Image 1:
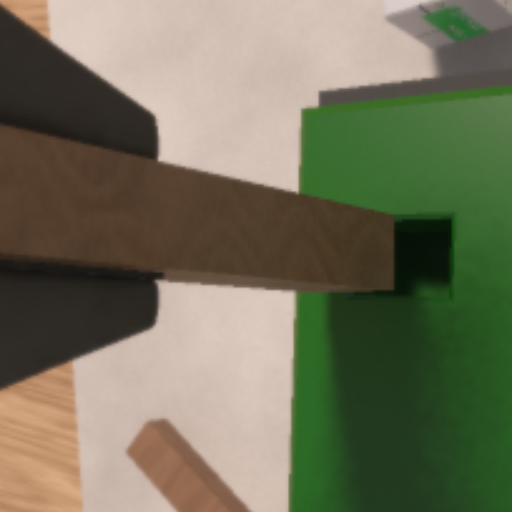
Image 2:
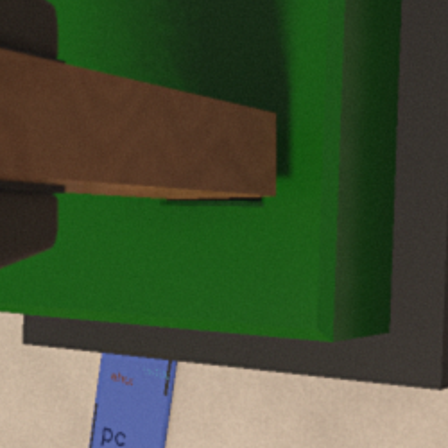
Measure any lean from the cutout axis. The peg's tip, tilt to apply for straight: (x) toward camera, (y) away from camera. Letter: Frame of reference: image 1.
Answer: y
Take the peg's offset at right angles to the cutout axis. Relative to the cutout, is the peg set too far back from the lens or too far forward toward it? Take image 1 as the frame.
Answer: Too far back from the lens, 4.2 mm.
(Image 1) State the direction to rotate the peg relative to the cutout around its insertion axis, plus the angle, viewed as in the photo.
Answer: clockwise, 2°
